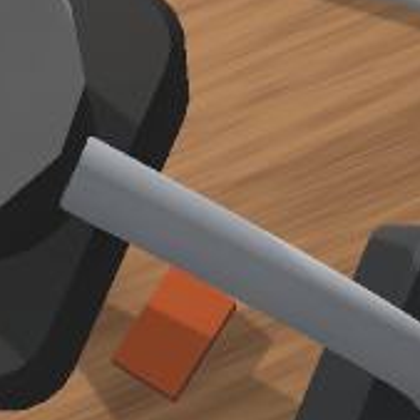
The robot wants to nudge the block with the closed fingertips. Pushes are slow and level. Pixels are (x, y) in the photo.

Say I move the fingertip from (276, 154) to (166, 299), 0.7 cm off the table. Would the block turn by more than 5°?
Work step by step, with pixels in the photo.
In the photo, it goes mostly down.
The center of mass is at (174, 333).
The push's line passes left of the center of mass.
Pushing down, left of the center of mass, turns it counterclockwise.
Answer: Yes.
